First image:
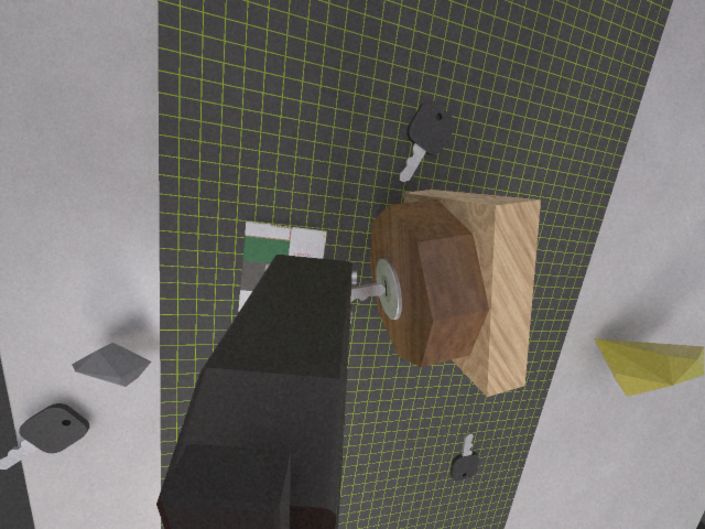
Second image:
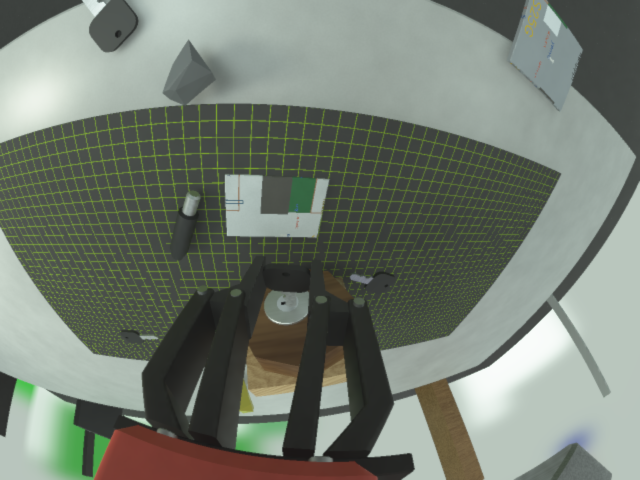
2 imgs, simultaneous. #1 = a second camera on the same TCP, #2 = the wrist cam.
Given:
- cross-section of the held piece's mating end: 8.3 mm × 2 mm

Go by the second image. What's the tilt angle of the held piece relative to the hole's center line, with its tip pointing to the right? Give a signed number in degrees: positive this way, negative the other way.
-4

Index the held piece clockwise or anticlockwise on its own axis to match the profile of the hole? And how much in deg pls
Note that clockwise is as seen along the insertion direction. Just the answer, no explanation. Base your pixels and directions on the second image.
anticlockwise, 13°

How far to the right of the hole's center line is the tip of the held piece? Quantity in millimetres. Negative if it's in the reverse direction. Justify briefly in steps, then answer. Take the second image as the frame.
Tip at [290, 305], hole at [287, 302]
Gap along the axis ≈ 2.2 mm
Pushed straight in, it lands at [290, 307]
Its miss has a component of 1.5 px to the right
Scale that way ≈ 1.54 px/mm
Offset = 1.5 / 1.54 = 1.0 mm
Final answer: 1.0

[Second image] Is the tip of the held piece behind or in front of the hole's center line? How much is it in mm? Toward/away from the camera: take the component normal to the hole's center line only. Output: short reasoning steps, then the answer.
The second image: tip at [290, 305], hole at [287, 302]
The first image: tip at [384, 289], hole at [385, 288]
Let g be the gap along the axis, d the offset away from the second image's camera, and s the offset to the right in the second image
s ≈ 1.0 mm
In the second image it looks -2.1 mm out along the axis: 0.59 g + 0.81 d = -2.1
In the first image it looks 0.8 mm out along the axis: 0.96 g + 0.28 d - 0.08 s = 0.8
Solving: g = 2.1 mm, d = -4.1 mm
Final answer: in front, 4.1 mm

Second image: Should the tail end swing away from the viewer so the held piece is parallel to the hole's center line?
yes

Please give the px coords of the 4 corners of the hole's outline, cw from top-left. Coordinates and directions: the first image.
[384, 279], [386, 281], [387, 297], [385, 295]

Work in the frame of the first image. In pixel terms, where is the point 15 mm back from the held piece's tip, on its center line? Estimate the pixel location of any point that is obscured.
[357, 294]

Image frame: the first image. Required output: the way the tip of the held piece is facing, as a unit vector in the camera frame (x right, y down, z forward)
[0.90, -0.10, 0.43]

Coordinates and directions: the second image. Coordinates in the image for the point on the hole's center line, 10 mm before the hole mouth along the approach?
[284, 293]

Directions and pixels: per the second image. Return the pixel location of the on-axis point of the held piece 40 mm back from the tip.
[286, 273]

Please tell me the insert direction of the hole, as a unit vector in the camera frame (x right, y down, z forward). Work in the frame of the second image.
[0.08, 0.74, 0.67]

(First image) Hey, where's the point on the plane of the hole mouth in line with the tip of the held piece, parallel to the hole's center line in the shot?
[388, 288]
